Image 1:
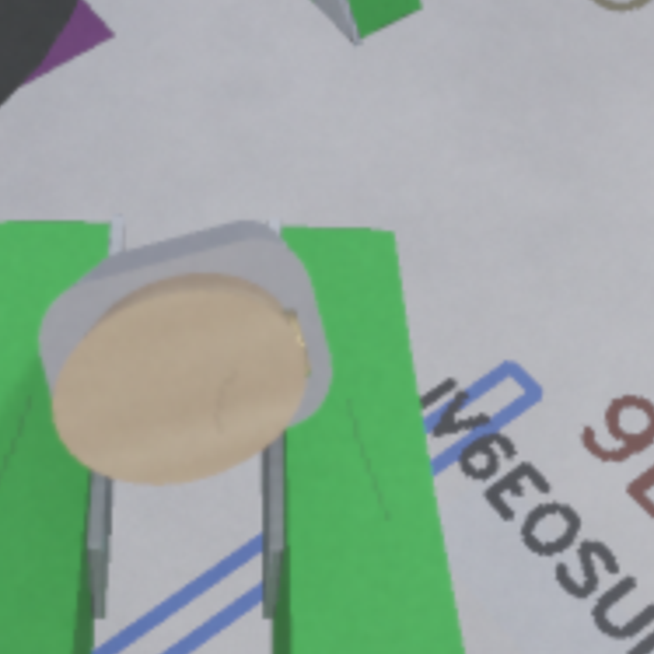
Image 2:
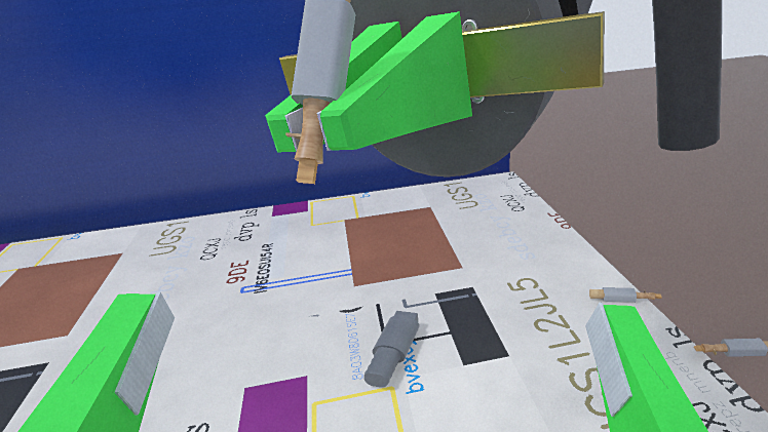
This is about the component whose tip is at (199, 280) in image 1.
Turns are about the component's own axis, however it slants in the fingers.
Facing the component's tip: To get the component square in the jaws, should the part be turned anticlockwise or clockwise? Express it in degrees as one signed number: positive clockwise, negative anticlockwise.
-16.4

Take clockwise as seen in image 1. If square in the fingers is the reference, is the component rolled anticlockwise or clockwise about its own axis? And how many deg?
16.4° anticlockwise
